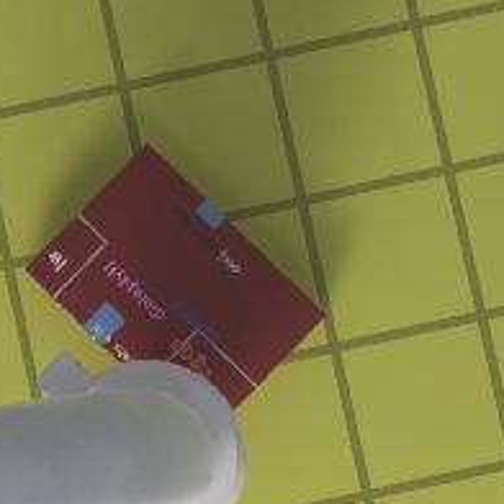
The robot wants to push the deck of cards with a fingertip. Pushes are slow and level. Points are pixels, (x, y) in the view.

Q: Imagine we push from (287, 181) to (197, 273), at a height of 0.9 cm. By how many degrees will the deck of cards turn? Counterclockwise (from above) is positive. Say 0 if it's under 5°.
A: 0
